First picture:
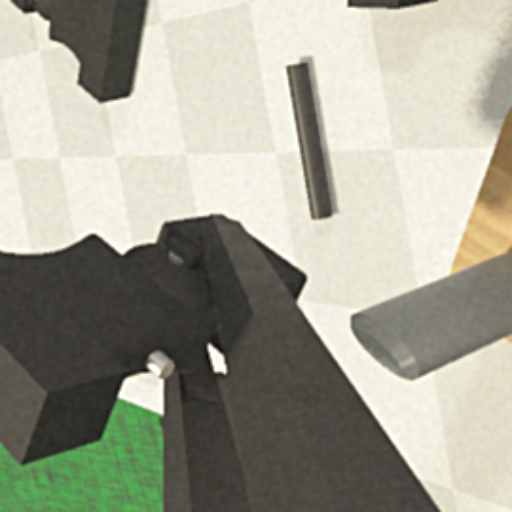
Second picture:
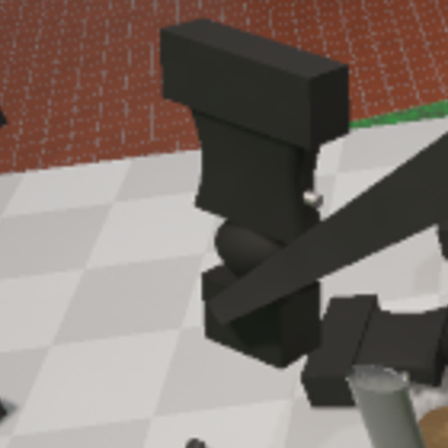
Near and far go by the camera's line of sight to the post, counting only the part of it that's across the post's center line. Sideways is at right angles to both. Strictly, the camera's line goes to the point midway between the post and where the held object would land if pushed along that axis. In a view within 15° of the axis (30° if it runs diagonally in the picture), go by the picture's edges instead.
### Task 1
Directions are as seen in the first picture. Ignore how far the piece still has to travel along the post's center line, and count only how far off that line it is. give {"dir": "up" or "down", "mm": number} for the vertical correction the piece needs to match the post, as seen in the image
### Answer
{"dir": "down", "mm": 17.4}
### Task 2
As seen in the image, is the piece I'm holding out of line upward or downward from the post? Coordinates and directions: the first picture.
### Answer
upward
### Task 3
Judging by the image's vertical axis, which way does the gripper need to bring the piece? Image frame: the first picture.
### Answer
Down
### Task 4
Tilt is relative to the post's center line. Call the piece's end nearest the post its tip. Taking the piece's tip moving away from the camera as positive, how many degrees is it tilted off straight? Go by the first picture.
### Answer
16.5°
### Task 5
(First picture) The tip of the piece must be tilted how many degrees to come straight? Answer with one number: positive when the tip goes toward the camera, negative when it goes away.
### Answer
+16.5°
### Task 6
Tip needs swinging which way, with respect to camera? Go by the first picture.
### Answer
Toward the camera.
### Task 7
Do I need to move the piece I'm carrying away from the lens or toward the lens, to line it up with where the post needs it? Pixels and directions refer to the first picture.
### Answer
I need to move it toward the lens.
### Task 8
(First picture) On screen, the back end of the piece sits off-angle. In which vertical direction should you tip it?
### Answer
Down
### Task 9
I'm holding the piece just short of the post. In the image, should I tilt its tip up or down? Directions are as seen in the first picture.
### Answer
Up
